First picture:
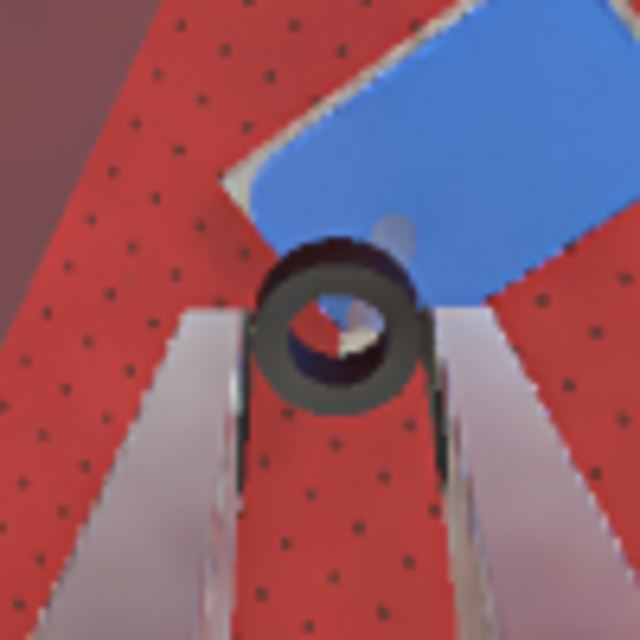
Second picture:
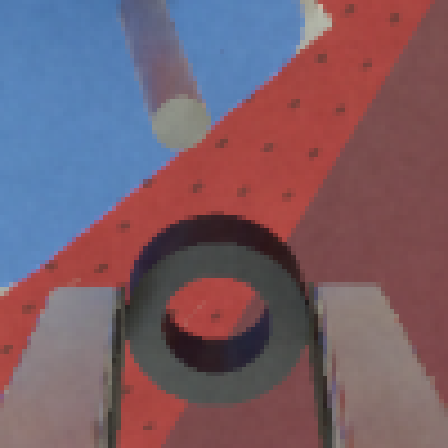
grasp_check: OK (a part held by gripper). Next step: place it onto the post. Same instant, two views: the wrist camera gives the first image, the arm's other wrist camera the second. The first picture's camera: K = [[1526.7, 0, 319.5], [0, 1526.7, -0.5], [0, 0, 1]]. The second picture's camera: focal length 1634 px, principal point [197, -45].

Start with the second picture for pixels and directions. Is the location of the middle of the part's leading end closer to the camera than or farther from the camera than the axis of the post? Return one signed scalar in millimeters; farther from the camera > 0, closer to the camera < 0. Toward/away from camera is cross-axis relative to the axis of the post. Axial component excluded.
12.8
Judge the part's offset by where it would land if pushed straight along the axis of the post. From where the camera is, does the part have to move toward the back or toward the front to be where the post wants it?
front
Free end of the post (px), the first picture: [365, 353]
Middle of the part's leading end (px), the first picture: [337, 310]
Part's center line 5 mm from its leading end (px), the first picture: [338, 333]
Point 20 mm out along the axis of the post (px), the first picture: [343, 441]
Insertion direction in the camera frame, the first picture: [0.15, -0.27, 0.95]
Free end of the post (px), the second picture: [181, 123]
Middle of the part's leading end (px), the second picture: [215, 292]
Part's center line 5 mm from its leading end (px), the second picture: [216, 316]
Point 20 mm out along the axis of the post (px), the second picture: [210, 208]
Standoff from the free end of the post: 14.3 mm
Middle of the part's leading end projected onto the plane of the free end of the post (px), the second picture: [195, 227]
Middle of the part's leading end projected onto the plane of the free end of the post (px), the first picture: [353, 256]
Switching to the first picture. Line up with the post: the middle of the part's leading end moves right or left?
Right
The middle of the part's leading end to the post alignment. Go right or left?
Right
